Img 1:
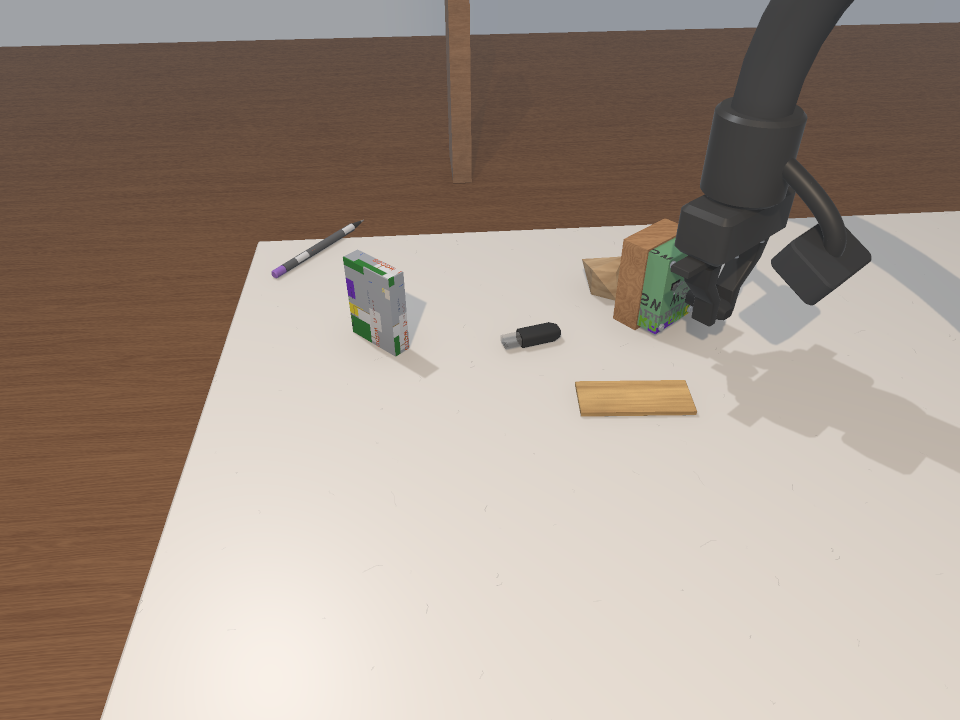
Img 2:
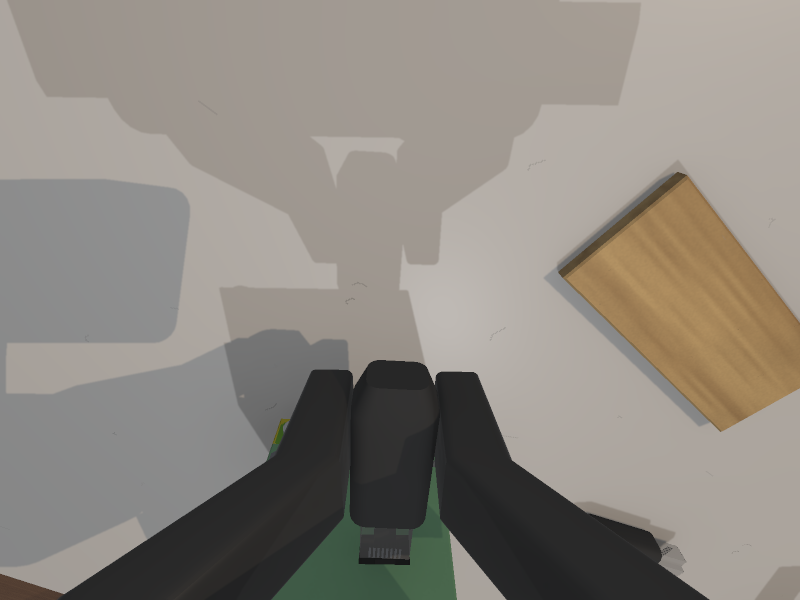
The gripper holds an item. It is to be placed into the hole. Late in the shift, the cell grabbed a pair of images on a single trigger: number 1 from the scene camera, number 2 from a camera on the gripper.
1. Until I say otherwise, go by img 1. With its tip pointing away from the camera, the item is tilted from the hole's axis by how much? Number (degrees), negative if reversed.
1
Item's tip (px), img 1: (677, 285)
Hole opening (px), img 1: (675, 284)
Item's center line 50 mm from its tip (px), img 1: (727, 313)
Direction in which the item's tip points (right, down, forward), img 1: [-0.63, -0.50, 0.59]
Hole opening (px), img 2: (384, 549)
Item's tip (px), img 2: (384, 545)
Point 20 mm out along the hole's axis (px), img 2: (384, 496)
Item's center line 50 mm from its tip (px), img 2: (397, 377)
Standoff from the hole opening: 1.6 mm
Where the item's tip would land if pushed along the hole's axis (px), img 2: (384, 548)
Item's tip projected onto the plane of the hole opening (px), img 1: (675, 284)
